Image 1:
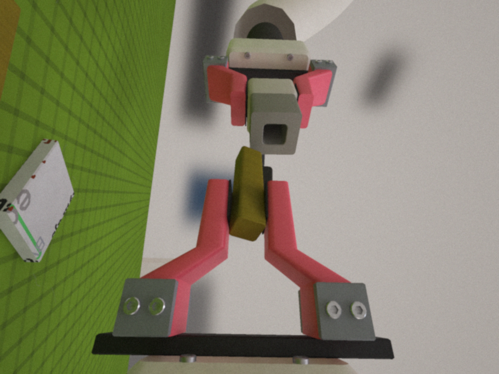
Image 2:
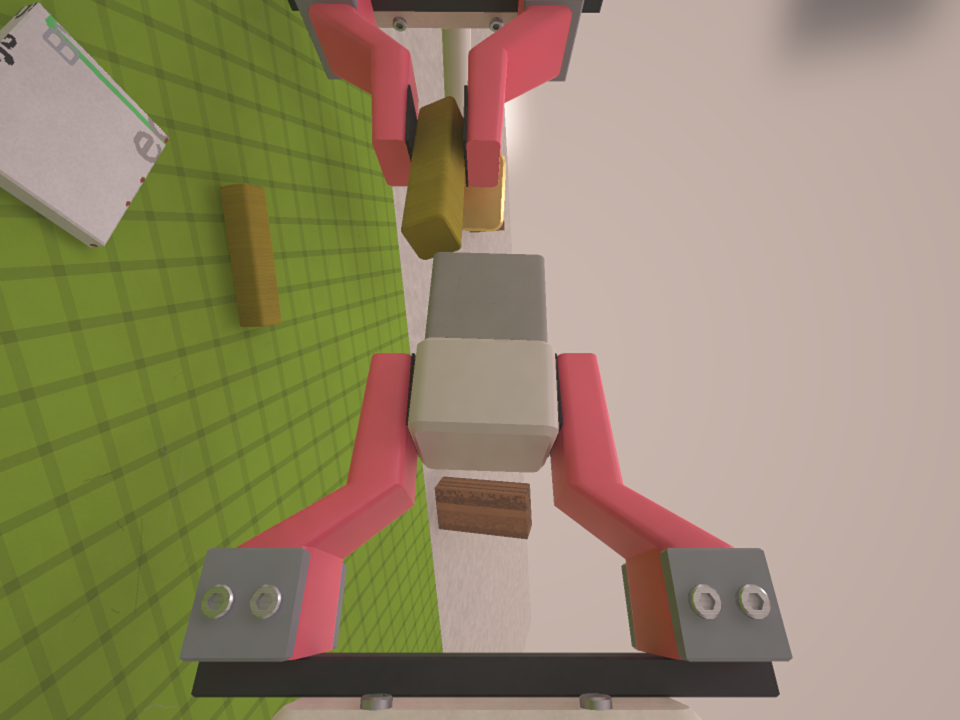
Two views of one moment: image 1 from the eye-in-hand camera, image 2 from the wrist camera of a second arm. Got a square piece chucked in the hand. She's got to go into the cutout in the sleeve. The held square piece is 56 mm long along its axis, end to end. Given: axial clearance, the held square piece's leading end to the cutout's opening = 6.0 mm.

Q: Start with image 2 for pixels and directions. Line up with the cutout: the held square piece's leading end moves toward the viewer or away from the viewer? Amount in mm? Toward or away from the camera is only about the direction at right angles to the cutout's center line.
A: away, 10.3 mm

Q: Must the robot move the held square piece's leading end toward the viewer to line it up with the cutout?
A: no

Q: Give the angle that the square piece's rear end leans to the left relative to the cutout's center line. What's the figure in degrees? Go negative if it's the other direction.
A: 1

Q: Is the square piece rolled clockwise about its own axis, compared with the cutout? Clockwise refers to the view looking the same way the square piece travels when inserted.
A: yes

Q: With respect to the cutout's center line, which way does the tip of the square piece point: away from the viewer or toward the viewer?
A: toward

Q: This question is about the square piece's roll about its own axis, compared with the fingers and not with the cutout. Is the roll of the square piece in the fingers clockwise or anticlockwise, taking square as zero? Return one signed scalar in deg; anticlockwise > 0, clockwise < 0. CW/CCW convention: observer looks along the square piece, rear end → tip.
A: -22

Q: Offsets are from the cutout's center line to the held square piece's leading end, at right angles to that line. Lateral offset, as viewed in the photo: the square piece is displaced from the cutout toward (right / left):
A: Left

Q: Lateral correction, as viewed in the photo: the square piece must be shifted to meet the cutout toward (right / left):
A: Right
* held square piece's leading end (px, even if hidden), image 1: (248, 157)
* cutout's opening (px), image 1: (274, 134)
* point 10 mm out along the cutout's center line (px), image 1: (276, 144)
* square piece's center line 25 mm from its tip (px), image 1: (247, 183)
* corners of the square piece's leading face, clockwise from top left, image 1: (243, 145), (261, 152), (253, 167), (235, 161)
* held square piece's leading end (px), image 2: (431, 239)
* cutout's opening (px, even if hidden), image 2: (488, 287)
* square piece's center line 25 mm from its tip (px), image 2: (437, 179)
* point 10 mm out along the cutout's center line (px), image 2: (489, 259)
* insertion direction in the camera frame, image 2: [-0.04, 0.88, -0.48]
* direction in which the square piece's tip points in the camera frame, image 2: [-0.01, 0.84, -0.55]
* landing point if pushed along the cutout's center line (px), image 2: (429, 257)
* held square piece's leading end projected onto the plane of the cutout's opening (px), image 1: (248, 151)

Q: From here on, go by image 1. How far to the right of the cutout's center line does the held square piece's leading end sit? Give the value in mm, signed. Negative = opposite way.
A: -16.3

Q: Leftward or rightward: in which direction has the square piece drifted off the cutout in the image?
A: Leftward
